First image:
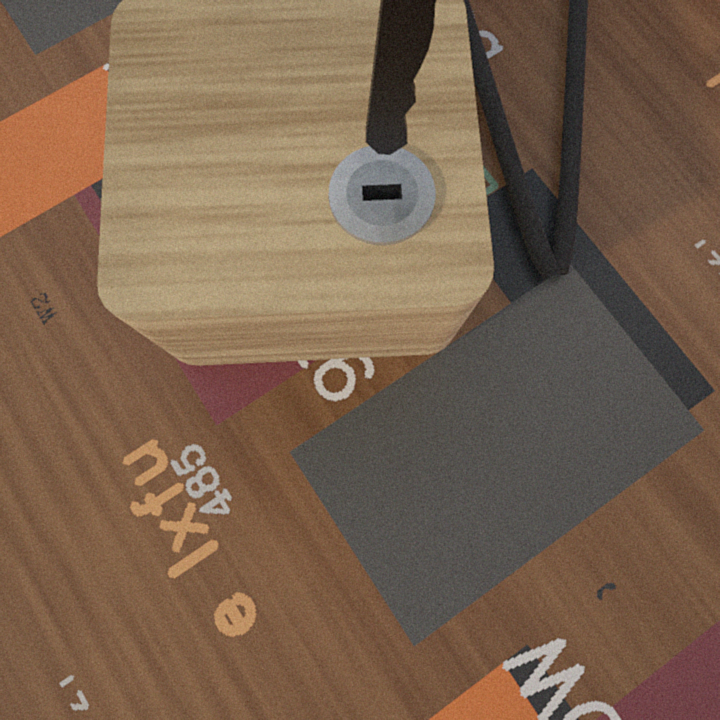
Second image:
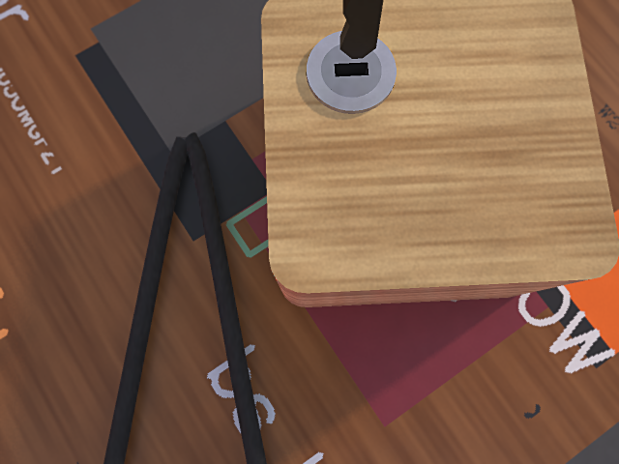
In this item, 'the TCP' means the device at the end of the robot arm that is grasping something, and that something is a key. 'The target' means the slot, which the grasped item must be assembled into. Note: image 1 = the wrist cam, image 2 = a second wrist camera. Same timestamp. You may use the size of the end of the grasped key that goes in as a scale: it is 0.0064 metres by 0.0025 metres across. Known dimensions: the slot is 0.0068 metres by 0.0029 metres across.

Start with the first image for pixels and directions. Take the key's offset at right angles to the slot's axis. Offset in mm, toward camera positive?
-2 mm
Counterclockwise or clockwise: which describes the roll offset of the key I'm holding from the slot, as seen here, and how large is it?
Clockwise, 3°.
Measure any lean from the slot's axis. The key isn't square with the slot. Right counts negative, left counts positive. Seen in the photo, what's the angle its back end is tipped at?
-3°
